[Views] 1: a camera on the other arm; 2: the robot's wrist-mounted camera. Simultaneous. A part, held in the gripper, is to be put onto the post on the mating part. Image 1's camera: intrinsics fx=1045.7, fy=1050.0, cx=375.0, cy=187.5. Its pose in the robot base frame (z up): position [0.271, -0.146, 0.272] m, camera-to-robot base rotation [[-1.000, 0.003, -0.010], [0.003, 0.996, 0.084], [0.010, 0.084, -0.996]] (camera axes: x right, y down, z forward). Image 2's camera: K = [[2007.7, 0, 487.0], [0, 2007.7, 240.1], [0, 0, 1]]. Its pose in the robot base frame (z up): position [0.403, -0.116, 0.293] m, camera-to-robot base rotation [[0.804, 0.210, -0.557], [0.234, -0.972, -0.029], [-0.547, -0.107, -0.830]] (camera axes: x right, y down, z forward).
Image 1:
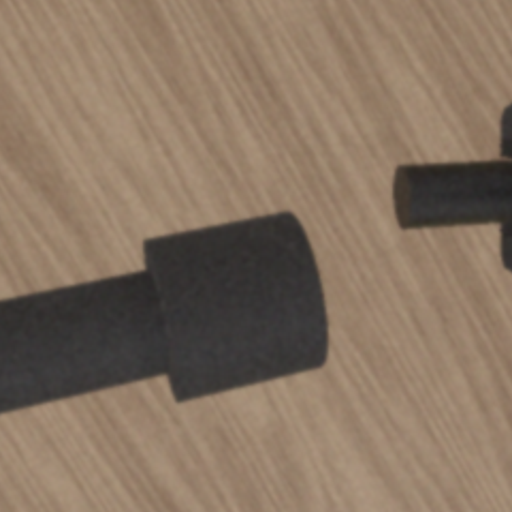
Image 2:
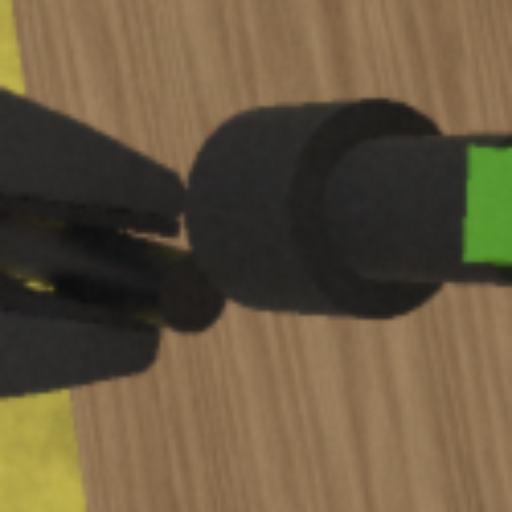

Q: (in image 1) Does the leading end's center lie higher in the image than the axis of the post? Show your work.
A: Leading end at (304, 288), post at (401, 197)
Gap along the axis ≈ 13.5 mm
Pushed straight on, it lands at (409, 280)
Its miss has a component of 83.6 px toward the bottom of the picture
Scale that way ≈ 7.88 px/mm
Offset = 83.6 / 7.88 = 10.6 mm
So: no
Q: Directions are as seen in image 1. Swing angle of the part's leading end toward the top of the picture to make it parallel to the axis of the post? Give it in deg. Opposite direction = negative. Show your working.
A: Leading end at (304, 288)
30 mm back along its center line: (55, 344)
If it were straight, that would be at (51, 308)
The difference has a component of 35.7 px toward the bottom of the picture
At about 8.7 px/mm, that's 35.7 / 8.7 = 4.1 mm
Its rear end leans asin(4.1 / 30) = 8° that way, so its leading end points toward the top of the picture
So: -8
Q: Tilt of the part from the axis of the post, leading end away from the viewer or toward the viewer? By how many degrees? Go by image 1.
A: away, 2°
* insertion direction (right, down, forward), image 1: [0.97, -0.05, 0.25]
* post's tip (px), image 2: (194, 294)
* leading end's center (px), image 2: (271, 209)
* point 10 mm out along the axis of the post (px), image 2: (249, 311)
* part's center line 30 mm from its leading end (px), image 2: (465, 209)
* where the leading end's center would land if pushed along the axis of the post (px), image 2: (194, 190)
